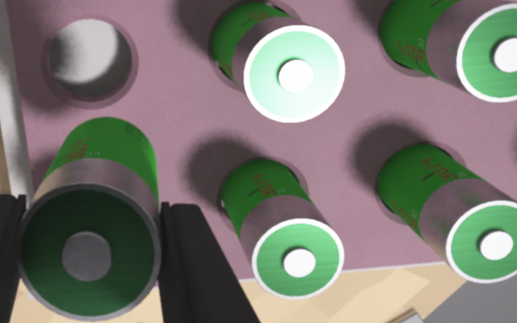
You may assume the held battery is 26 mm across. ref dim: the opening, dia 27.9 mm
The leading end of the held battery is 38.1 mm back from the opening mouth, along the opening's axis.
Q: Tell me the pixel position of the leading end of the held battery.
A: [107, 164]
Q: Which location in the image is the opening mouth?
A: [89, 62]
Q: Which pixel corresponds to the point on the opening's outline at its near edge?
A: [92, 20]
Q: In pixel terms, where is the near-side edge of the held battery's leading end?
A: [110, 116]
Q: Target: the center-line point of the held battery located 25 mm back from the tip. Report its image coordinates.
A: [99, 200]
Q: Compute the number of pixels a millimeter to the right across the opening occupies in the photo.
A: 3.1
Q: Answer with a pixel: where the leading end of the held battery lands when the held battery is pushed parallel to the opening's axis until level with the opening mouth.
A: [107, 116]
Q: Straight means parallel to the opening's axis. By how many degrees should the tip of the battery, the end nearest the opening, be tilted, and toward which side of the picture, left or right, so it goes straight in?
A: 4° to the left
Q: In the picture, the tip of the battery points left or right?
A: right
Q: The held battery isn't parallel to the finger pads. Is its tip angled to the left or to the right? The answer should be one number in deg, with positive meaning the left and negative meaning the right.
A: -4
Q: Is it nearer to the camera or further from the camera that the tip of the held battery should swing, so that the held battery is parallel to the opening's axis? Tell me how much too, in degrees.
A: 6° nearer
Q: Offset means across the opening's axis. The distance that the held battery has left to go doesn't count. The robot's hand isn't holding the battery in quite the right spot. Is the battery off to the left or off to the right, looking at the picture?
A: It's off to the right.
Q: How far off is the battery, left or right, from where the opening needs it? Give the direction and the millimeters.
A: 6.9 mm right
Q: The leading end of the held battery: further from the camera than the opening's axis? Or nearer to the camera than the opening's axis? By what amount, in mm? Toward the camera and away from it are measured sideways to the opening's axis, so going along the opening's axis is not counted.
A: 17.9 mm further
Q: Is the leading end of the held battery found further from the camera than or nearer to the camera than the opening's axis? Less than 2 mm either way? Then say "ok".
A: further
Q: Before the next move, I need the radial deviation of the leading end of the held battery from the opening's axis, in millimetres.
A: 19.2
